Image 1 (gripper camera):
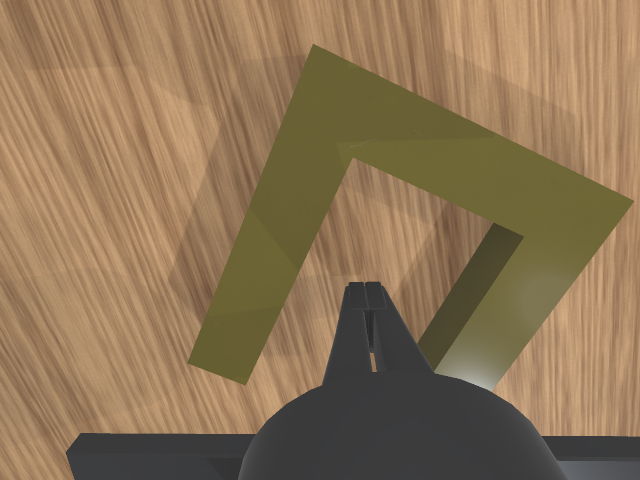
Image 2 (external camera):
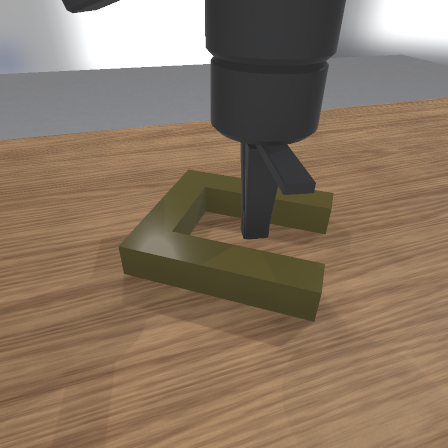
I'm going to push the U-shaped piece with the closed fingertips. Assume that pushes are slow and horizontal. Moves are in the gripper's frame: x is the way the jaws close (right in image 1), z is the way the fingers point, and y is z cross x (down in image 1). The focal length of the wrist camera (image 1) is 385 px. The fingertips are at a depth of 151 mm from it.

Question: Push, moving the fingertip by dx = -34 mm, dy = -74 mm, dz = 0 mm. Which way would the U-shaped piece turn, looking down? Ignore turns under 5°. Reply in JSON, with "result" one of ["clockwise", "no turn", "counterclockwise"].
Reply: {"result": "clockwise"}
